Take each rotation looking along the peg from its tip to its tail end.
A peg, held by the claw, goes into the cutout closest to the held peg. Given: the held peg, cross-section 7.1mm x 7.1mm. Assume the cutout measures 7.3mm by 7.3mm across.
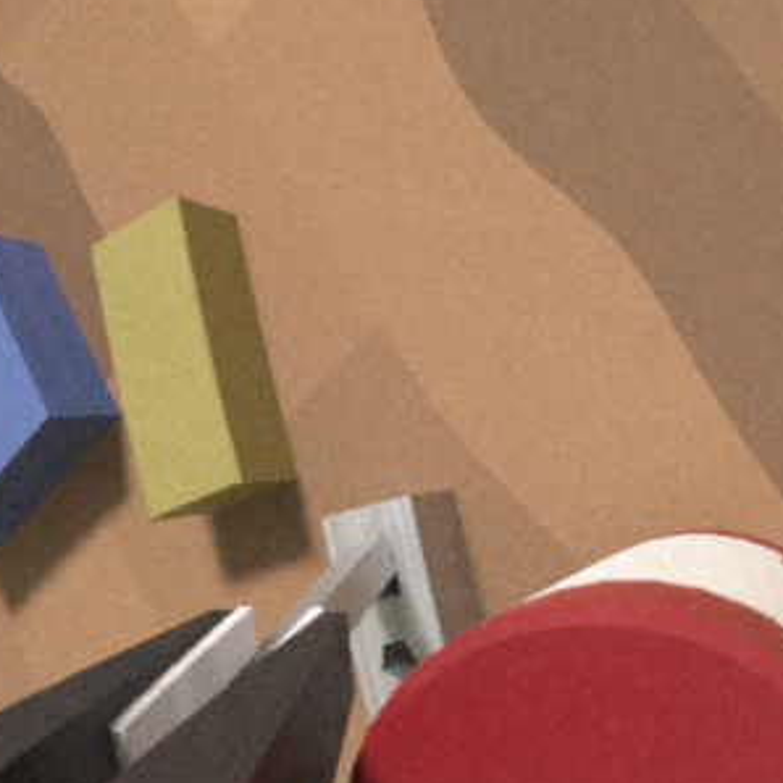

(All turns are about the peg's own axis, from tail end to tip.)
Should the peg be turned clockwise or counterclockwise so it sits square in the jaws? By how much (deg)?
20° counterclockwise
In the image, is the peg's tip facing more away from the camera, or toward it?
away
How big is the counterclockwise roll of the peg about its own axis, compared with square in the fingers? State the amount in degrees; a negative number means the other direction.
-20
